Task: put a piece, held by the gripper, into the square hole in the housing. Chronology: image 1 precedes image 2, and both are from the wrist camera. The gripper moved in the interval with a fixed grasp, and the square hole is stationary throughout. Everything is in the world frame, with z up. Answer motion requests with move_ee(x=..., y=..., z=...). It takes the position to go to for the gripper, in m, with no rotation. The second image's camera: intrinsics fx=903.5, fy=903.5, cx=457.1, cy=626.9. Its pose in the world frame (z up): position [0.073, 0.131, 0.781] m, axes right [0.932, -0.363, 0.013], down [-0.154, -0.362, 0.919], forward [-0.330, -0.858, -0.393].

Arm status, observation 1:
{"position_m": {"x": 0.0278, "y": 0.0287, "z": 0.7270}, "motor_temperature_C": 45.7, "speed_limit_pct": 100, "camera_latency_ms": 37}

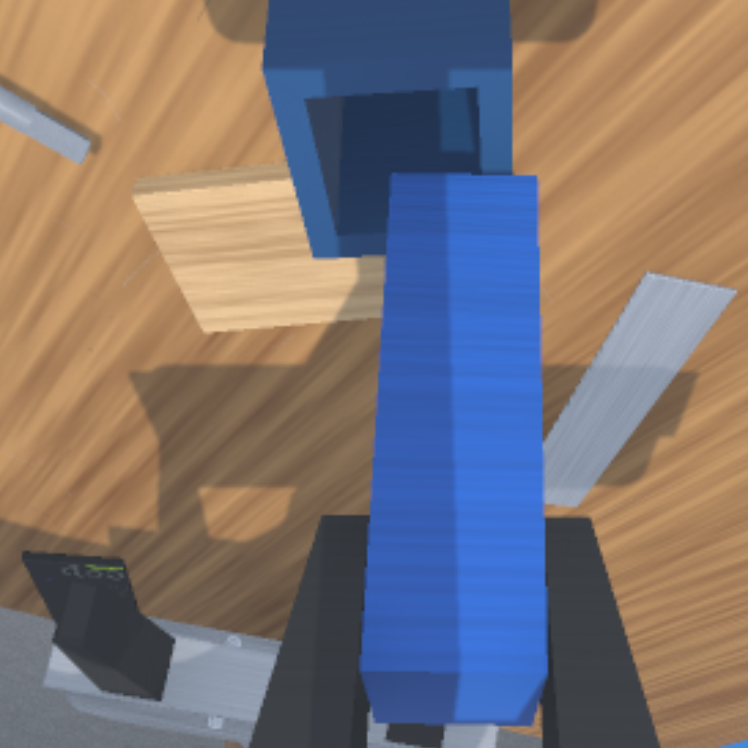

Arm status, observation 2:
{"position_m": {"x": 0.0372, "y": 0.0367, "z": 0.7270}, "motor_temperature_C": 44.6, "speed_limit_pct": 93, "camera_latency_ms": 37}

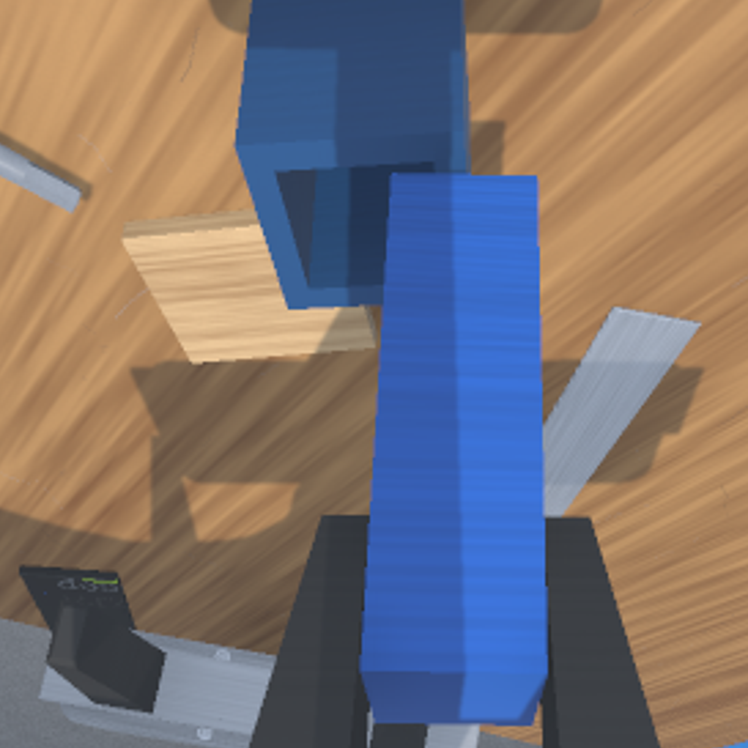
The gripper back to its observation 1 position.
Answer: move_ee(x=0.0278, y=0.0287, z=0.7270)
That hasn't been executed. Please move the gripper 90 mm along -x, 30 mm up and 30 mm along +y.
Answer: move_ee(x=-0.0528, y=0.0667, z=0.7570)
